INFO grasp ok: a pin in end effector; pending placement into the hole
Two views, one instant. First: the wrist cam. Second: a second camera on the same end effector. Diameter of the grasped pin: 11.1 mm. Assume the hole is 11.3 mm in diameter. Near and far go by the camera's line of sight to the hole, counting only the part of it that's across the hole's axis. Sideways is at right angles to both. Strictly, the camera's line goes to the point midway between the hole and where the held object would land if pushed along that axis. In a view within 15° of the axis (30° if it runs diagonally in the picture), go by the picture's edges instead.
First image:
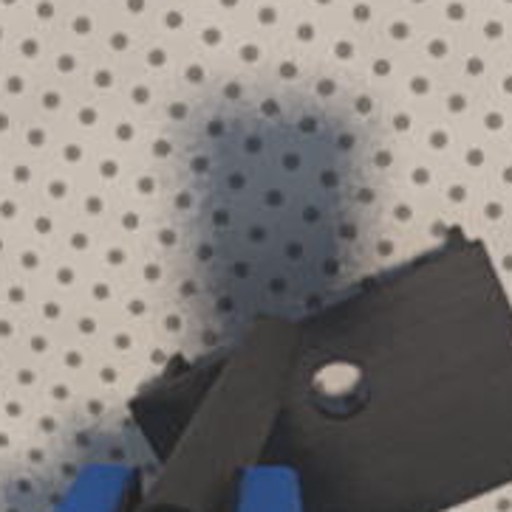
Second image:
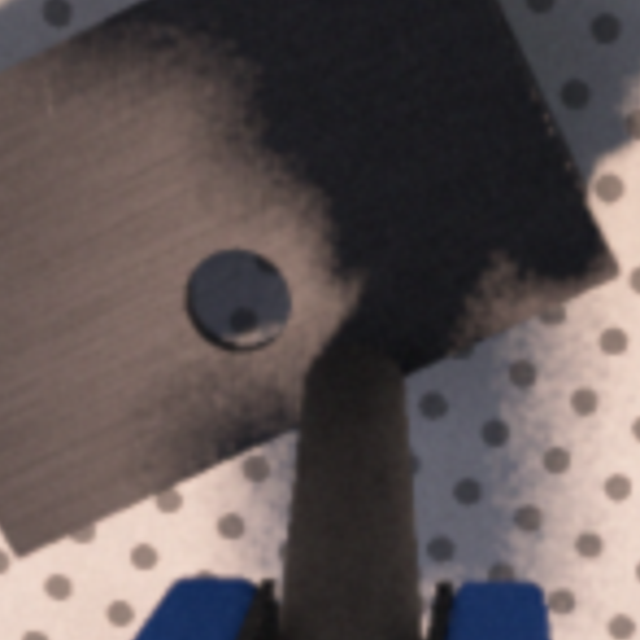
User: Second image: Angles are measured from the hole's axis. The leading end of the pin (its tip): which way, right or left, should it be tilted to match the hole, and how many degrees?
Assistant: Right, 5.7°

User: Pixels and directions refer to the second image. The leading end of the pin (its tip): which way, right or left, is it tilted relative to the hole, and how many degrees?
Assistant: Left, 5.7°

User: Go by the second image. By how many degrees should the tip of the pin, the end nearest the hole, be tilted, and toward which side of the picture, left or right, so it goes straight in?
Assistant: 5.7° to the right

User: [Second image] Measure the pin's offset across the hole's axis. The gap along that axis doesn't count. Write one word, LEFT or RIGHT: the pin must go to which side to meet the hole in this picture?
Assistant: LEFT

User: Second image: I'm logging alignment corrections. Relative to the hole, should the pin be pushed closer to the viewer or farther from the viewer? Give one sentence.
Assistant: It should be pushed closer to the viewer.

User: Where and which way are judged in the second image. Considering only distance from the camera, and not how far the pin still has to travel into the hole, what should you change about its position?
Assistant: Move it closer to the camera

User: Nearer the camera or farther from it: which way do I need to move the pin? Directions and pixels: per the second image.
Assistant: Nearer the camera.
